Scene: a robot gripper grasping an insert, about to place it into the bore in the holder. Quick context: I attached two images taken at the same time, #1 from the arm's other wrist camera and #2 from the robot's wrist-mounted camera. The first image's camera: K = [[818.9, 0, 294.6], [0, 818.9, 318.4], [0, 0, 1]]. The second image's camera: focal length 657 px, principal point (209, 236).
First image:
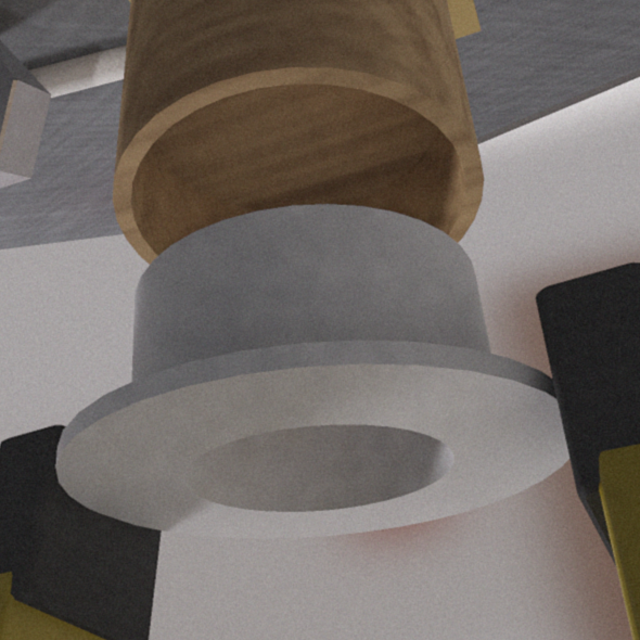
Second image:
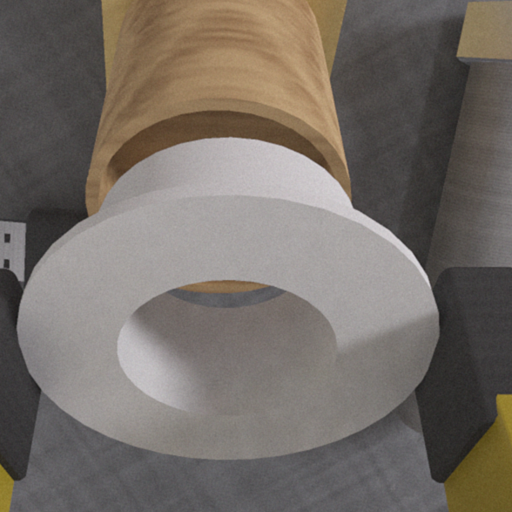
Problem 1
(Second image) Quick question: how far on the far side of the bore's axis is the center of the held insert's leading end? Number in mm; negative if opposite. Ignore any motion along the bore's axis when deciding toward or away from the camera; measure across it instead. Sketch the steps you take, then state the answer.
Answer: The second image: leading end at (225, 246), bore at (217, 209)
The first image: leading end at (305, 306), bore at (299, 210)
Let g be the gap along the axis, d the offset away from the second image's camera, and s the offset to the right in the second image
s ≈ 1.2 mm
In the second image it looks 5.4 mm out along the axis: 0.69 g + 0.73 d - 0.01 s = 5.4
In the first image it looks 10.7 mm out along the axis: 0.78 g - 0.57 d + 0.26 s = 10.7
Solving: g = 11.1 mm, d = -3.1 mm
Answer: -3.1

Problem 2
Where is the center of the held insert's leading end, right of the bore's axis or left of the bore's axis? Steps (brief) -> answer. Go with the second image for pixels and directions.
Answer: Leading end at (225, 246), bore at (217, 209)
Gap along the axis ≈ 11.1 mm
Pushed straight in, it lands at (225, 195)
Its miss has a component of 7.8 px right
Scale that way ≈ 6.26 px/mm
Offset = 7.8 / 6.26 = 1.2 mm
Answer: right

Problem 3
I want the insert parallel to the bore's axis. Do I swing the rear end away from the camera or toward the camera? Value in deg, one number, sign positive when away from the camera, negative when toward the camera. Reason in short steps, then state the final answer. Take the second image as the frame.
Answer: If it were straight, the insert would be seen about 47° from end-on
It's seen about 44° from end-on
Its rear end leans 47 - 44 = 3° toward the camera, so its leading end points away from the camera
Answer: 3
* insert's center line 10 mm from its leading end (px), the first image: (312, 387)
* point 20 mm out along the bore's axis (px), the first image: (307, 361)
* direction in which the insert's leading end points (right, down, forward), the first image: [-0.06, -0.88, 0.48]
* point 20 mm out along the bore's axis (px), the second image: (217, 307)
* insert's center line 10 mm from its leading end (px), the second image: (226, 297)
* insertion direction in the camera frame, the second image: [0.01, -0.72, 0.70]
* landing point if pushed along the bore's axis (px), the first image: (301, 228)

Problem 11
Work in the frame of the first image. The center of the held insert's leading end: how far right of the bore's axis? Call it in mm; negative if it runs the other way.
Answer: 0.1
